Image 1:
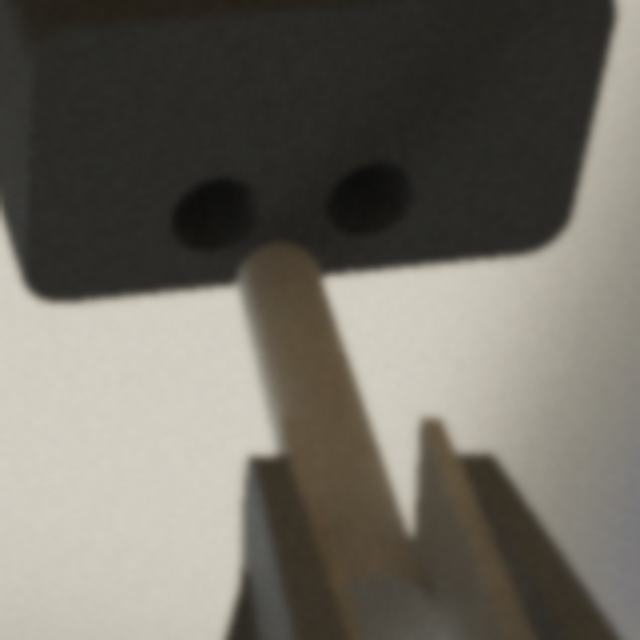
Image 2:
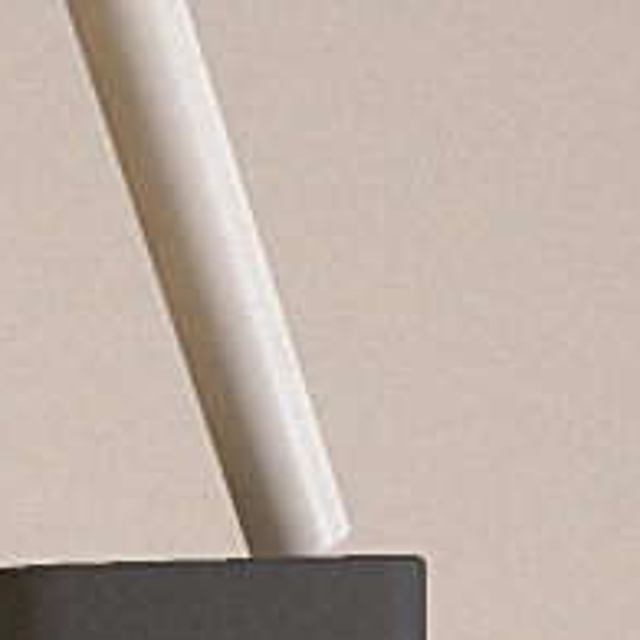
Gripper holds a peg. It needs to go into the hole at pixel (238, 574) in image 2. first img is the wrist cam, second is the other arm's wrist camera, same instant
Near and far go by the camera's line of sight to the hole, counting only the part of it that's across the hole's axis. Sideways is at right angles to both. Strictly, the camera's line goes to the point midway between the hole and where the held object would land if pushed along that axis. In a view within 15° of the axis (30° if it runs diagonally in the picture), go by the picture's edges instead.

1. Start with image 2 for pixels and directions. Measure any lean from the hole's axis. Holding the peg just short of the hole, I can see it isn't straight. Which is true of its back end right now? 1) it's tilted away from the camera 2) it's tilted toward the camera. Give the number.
2
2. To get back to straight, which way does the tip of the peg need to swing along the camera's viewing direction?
Toward the camera
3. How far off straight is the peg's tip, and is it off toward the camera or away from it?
18.7°, away from the camera
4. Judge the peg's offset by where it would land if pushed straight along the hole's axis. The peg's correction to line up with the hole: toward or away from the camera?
Toward
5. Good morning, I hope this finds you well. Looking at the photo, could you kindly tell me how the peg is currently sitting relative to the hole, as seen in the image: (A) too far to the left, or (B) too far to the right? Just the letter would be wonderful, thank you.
B
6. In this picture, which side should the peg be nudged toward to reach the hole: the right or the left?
It should be nudged toward the left.
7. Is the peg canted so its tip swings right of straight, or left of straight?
Right
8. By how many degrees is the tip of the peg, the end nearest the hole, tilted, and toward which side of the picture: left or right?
16.9° to the right
